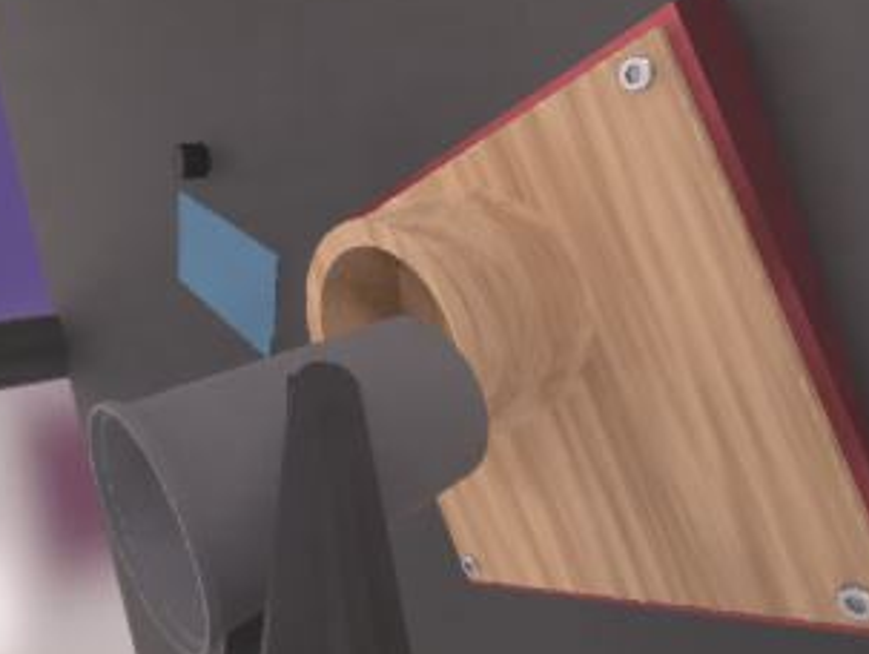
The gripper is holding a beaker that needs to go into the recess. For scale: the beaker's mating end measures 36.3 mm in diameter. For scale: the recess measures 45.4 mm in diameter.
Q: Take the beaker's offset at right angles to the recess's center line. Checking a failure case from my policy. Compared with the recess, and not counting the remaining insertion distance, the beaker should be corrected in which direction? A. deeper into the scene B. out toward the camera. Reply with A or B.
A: A
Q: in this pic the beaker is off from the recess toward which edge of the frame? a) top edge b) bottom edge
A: b
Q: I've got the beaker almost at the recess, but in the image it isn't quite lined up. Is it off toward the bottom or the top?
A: bottom
